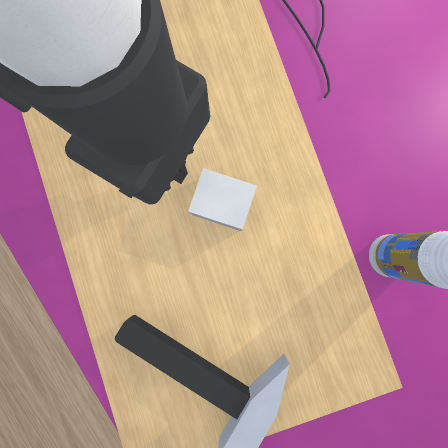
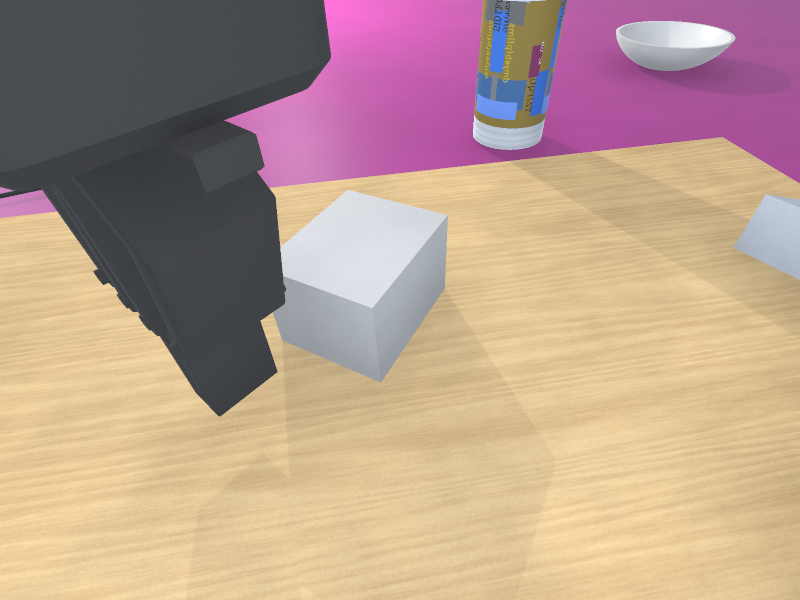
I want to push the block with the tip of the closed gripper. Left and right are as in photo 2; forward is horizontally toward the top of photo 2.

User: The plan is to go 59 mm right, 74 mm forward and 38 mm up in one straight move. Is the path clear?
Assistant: No.
